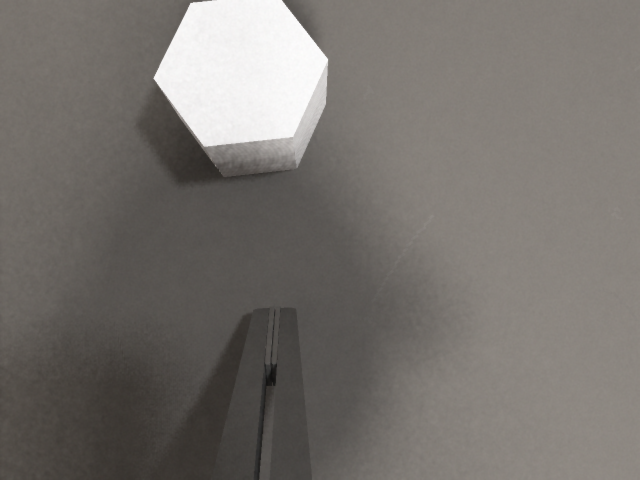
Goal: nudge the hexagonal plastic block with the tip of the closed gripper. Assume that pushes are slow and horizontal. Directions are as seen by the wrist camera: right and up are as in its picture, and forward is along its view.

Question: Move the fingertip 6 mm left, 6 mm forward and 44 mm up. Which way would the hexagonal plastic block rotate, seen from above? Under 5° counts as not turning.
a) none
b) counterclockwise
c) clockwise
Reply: a

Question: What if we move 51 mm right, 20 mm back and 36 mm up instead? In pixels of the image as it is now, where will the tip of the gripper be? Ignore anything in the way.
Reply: (499, 166)
